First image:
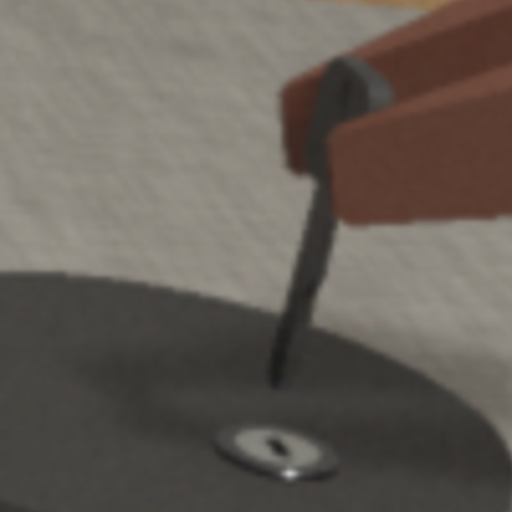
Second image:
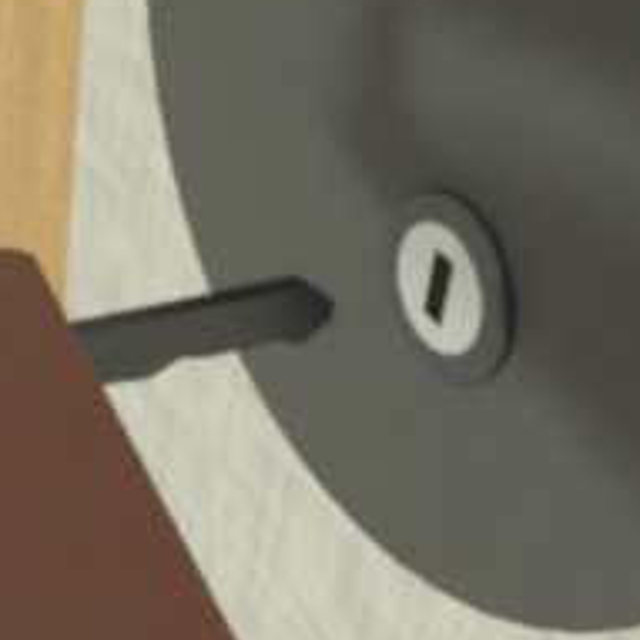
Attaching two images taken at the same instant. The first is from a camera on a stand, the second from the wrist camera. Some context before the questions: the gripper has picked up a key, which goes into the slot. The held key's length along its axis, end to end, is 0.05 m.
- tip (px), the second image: [327, 304]
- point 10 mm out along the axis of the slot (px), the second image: [346, 308]
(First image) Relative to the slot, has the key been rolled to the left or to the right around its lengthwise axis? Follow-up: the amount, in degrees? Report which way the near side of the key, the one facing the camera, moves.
right, 2°
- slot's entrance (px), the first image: [277, 447]
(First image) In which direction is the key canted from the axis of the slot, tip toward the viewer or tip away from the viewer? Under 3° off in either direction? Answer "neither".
neither
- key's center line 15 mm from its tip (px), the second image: [184, 335]
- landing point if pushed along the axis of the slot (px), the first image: [263, 450]
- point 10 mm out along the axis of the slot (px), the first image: [293, 387]
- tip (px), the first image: [279, 388]
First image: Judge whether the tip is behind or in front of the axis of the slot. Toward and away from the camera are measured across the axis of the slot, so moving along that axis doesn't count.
in front
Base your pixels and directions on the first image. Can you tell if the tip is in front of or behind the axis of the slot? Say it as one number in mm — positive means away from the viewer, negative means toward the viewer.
-2
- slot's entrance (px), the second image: [438, 288]
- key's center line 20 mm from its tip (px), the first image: [312, 263]
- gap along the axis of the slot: 10 mm
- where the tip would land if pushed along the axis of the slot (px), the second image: [419, 284]
